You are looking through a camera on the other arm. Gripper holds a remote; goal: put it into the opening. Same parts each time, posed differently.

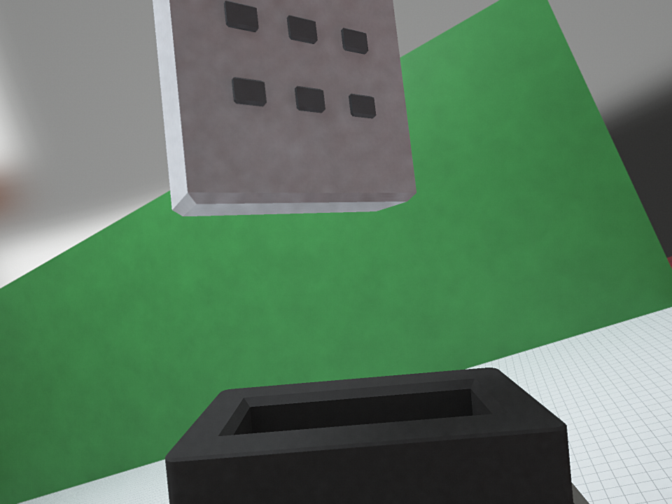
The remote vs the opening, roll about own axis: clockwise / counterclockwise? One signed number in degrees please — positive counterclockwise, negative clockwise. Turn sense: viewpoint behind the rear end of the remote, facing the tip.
32
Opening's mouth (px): (360,404)
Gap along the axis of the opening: 35.7 mm

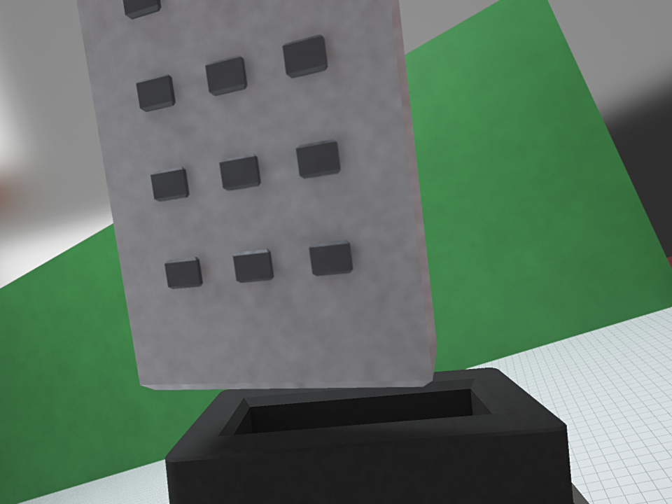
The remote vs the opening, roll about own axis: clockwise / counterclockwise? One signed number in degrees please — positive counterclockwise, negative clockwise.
-15
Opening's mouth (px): (360,404)
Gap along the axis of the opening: 10.4 mm

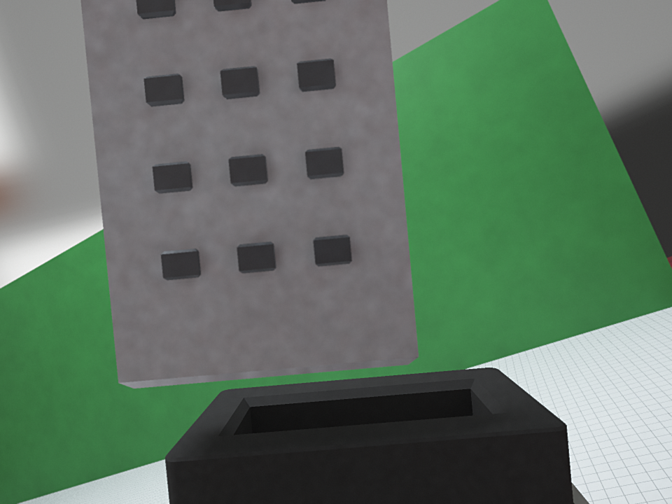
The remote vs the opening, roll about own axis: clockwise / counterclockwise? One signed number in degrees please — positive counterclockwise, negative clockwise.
0
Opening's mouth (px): (360,404)
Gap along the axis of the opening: 10.9 mm

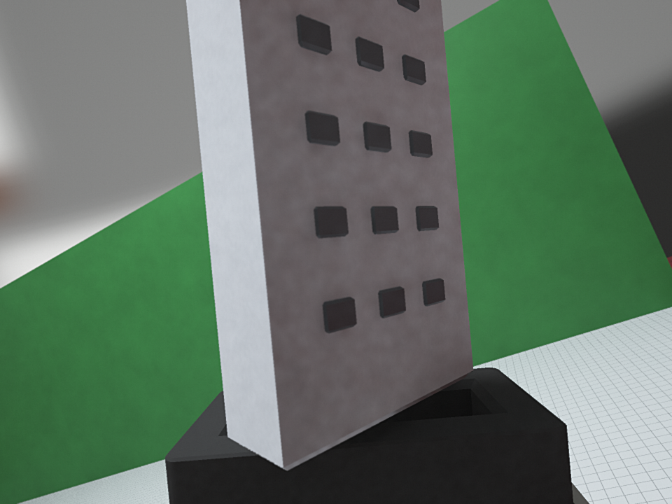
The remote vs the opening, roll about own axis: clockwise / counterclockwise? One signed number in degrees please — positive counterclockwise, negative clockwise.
44
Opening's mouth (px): (360,404)
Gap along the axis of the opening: 2.6 mm

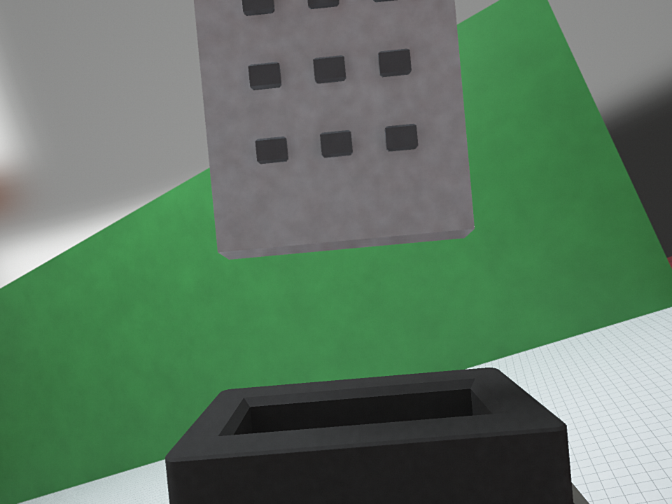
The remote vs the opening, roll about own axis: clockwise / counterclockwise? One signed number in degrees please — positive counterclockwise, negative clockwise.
0
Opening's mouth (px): (360,404)
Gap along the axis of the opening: 27.9 mm

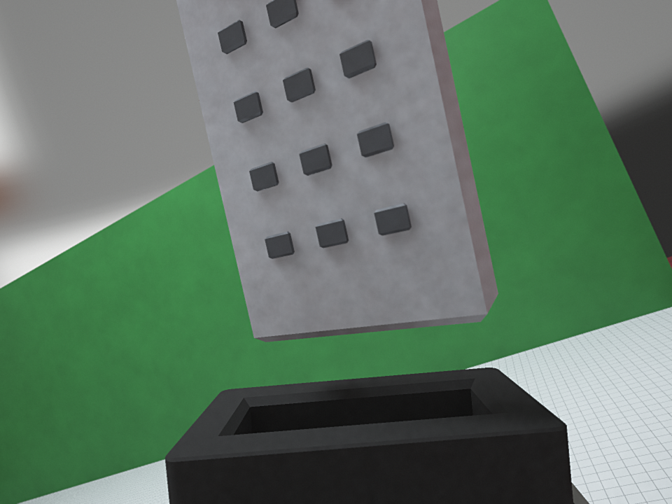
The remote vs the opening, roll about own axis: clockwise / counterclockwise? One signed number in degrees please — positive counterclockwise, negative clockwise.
-27
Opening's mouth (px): (360,404)
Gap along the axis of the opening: 14.2 mm

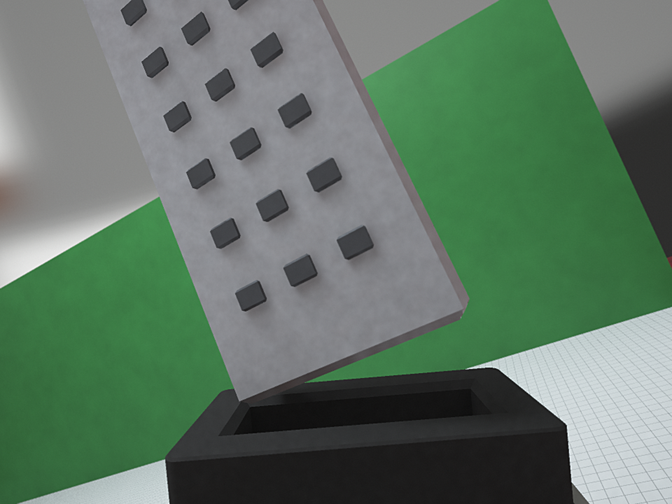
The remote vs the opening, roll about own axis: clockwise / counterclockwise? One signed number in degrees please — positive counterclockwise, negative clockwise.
-19
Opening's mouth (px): (360,404)
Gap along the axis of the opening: 8.9 mm

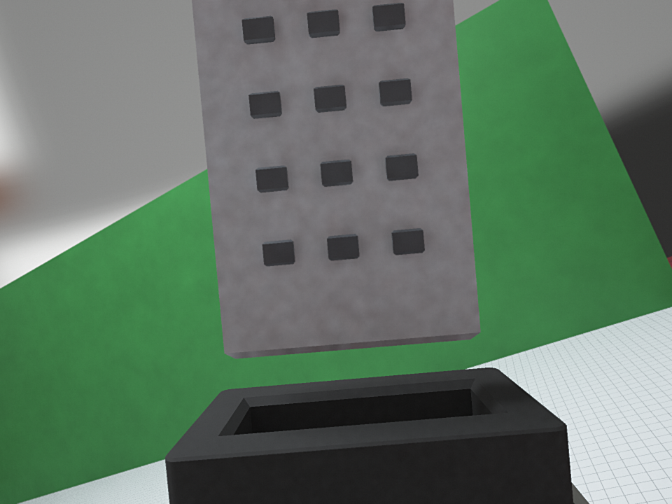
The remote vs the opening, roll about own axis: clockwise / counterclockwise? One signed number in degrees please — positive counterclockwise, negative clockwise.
0
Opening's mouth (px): (360,404)
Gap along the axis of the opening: 11.2 mm
